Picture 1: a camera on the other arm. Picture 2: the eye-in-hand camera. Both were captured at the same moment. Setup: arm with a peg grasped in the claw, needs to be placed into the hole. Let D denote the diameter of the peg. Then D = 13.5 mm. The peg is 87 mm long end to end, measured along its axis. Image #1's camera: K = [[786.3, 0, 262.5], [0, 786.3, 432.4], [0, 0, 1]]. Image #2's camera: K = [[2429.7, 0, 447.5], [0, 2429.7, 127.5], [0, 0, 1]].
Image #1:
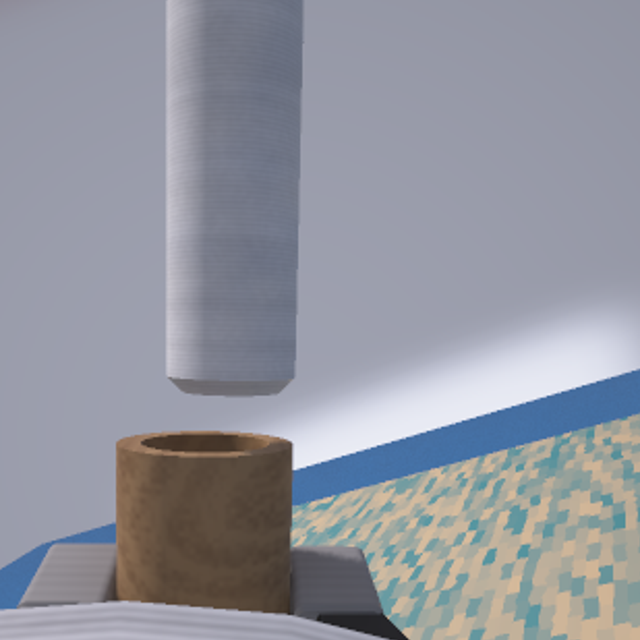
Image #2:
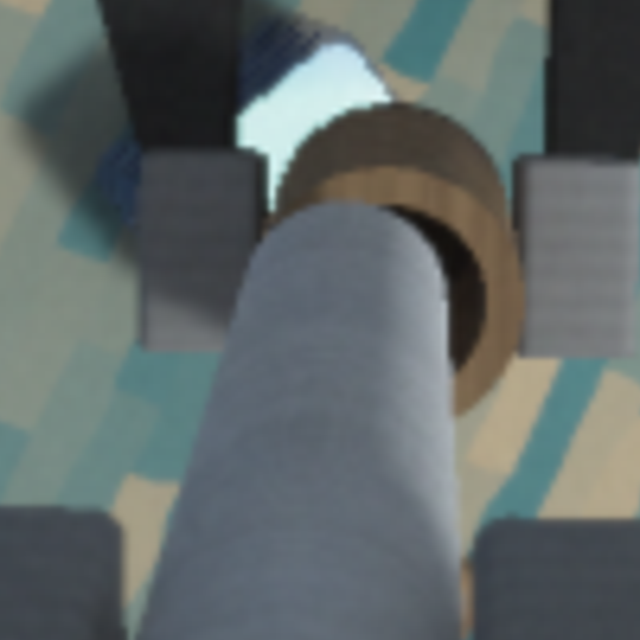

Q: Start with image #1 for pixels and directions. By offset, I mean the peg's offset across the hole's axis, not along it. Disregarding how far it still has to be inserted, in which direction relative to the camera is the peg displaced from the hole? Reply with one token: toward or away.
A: toward
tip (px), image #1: (231, 392)
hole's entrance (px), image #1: (205, 442)
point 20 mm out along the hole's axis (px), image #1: (206, 254)
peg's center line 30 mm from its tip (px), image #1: (234, 93)
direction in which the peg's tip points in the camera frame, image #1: [-0.02, 0.99, 0.13]
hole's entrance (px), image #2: (386, 303)
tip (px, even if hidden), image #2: (345, 295)
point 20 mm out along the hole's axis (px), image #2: (382, 380)
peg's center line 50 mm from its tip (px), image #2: (314, 546)
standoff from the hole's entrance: 5.7 mm
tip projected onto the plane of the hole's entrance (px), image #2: (347, 275)
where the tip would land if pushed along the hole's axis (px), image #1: (230, 445)
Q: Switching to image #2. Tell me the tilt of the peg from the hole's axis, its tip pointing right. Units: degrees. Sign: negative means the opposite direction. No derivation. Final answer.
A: 0
